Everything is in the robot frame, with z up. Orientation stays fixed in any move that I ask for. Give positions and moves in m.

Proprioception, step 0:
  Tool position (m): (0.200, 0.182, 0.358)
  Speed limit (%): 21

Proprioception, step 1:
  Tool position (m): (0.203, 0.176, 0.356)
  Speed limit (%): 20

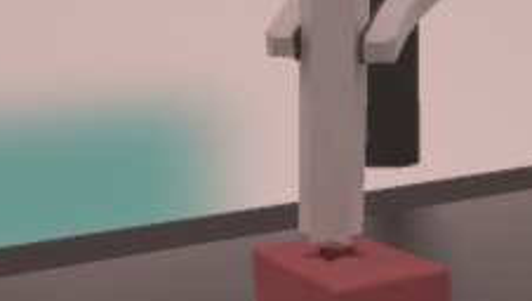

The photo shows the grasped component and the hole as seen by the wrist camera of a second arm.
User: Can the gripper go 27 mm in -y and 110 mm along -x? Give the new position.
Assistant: (0.093, 0.149, 0.356)
